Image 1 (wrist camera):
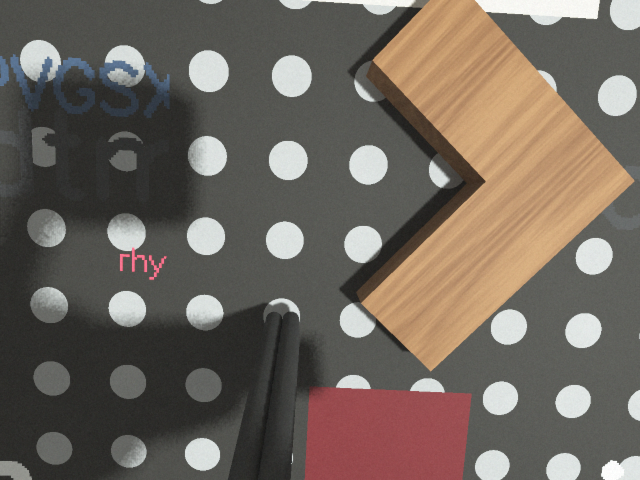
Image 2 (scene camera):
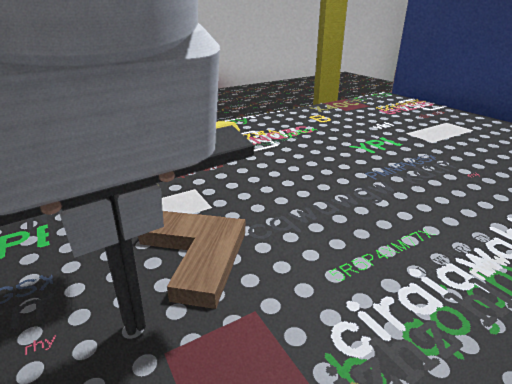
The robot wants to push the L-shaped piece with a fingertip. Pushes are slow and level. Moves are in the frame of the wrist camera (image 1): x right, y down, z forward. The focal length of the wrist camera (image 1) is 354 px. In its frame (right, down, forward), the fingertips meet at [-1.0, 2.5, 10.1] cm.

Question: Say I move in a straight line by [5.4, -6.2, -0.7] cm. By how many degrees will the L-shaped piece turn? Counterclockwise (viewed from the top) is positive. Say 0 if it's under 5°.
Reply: -24

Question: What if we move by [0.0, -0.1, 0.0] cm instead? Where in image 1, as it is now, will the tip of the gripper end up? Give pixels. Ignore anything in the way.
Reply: [283, 325]

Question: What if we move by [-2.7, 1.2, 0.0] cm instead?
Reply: [188, 371]

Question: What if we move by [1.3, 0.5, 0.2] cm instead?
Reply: [329, 344]
